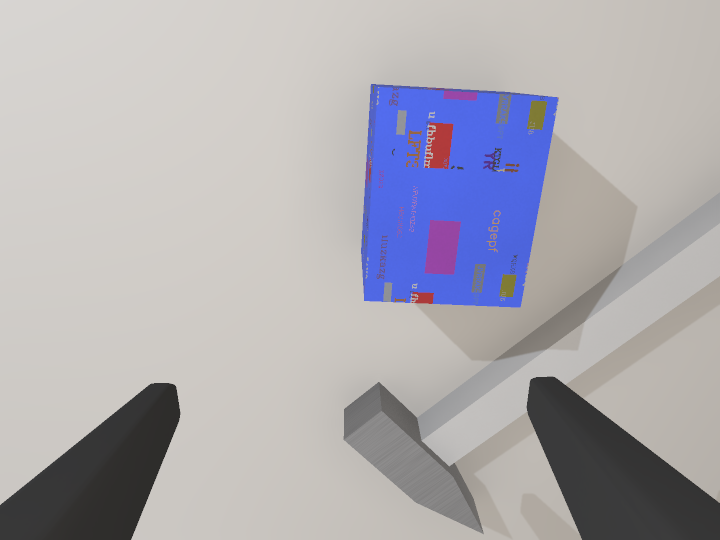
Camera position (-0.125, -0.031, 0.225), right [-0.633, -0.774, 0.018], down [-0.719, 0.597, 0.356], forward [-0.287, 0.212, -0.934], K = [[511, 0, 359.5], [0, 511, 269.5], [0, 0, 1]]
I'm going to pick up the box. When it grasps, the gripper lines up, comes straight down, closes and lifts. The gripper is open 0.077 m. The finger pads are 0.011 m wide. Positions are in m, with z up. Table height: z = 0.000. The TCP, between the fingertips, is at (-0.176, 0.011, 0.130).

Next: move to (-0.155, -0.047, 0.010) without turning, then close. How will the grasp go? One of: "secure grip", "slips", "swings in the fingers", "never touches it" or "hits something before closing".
secure grip

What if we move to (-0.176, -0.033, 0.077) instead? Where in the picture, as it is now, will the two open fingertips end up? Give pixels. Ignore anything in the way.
(336, 214) and (592, 211)

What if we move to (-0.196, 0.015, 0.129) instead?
(227, 462) and (556, 456)

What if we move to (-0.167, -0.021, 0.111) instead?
(268, 256) and (593, 251)
